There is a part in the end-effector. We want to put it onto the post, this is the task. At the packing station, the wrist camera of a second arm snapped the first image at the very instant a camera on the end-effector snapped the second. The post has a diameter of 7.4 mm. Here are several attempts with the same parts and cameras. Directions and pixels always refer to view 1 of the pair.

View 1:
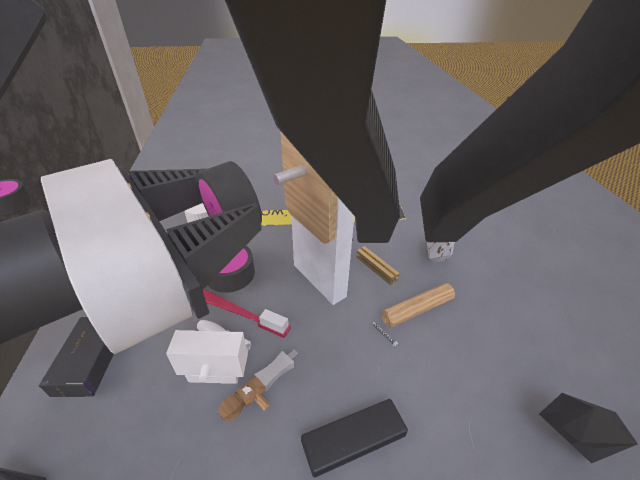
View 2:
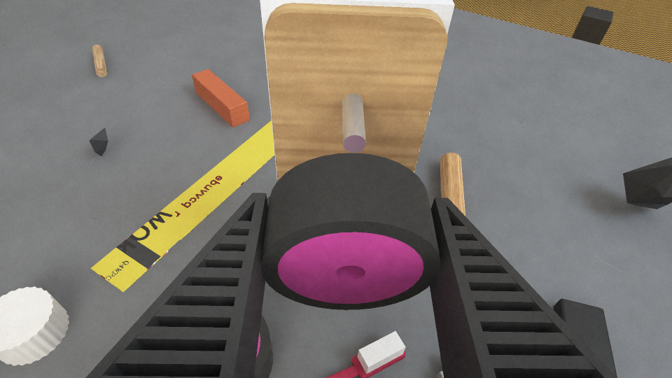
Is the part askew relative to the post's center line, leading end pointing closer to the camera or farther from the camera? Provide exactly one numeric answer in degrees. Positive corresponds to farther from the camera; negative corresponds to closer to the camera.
-2

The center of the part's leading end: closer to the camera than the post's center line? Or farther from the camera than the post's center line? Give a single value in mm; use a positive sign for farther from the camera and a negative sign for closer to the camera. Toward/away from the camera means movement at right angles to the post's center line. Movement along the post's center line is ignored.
4.4

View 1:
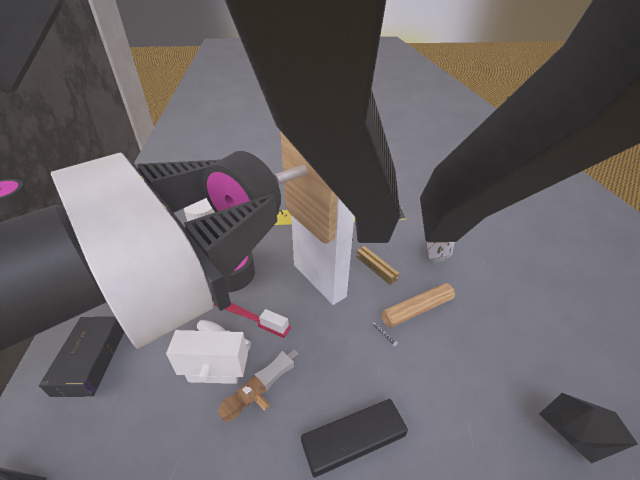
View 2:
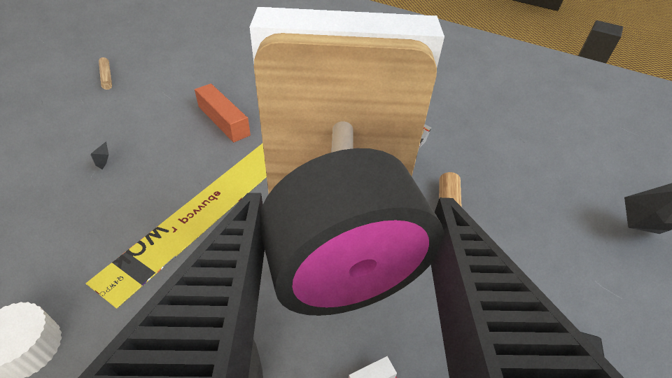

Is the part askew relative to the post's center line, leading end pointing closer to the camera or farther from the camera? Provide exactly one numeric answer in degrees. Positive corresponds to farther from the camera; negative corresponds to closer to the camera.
16

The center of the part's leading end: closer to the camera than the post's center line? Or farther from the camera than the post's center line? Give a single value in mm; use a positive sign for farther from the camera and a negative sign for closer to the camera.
0.4

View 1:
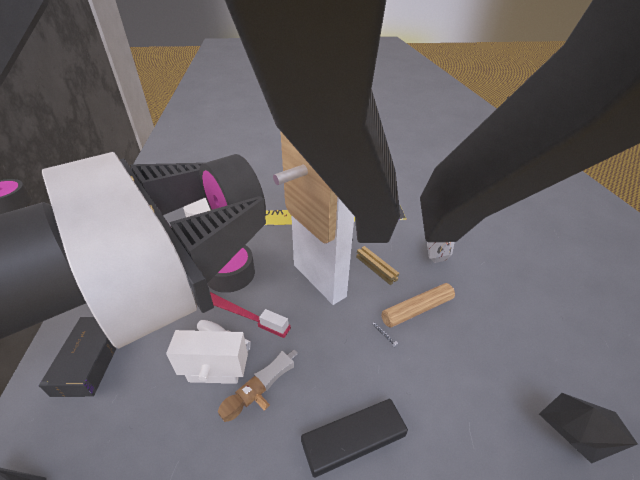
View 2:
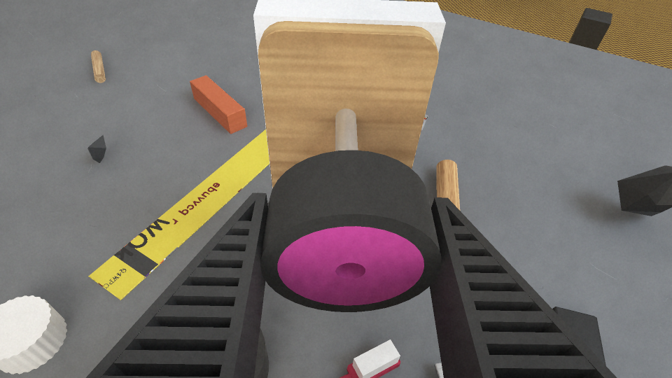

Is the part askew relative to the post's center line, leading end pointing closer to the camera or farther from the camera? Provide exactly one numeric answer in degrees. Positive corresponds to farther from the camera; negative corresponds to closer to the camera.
0

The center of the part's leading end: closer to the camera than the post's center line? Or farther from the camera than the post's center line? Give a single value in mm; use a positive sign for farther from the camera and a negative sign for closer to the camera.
0.0

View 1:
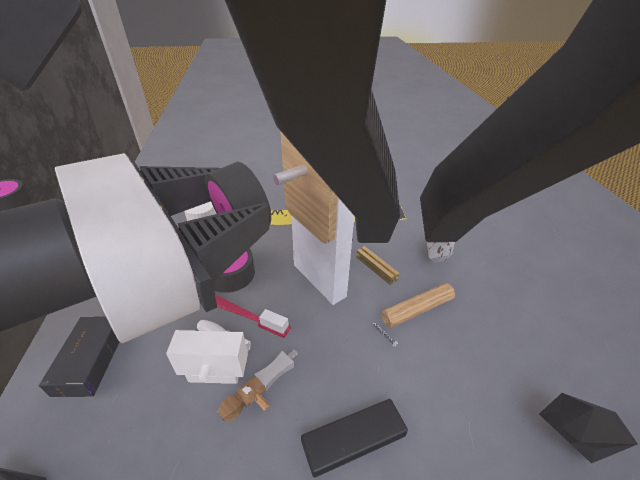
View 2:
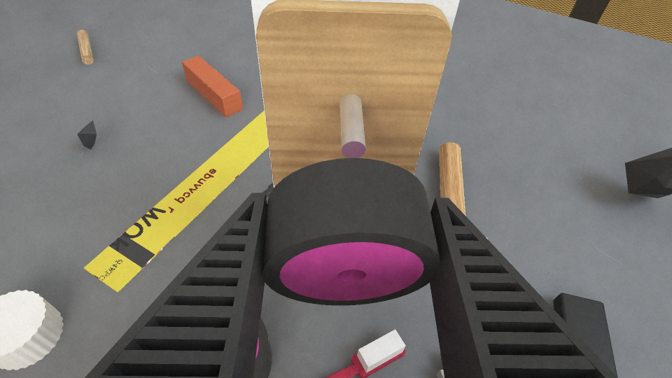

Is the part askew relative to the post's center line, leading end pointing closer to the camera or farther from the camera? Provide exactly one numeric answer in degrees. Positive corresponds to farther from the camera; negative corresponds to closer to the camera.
-1

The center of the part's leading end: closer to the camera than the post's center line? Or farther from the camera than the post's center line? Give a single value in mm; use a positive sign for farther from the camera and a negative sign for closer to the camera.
5.5
